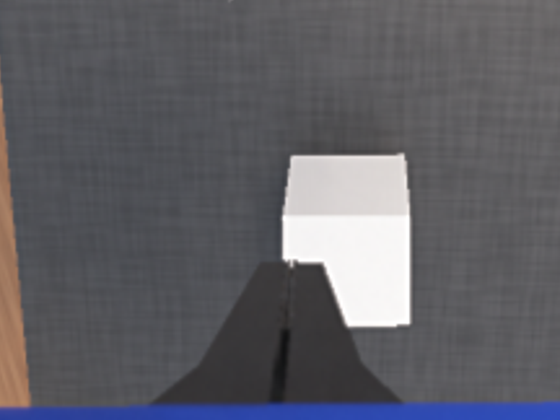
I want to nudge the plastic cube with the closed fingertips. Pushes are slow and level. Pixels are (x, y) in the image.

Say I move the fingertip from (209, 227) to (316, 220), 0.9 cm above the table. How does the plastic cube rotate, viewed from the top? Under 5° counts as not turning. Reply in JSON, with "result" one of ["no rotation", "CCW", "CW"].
{"result": "no rotation"}
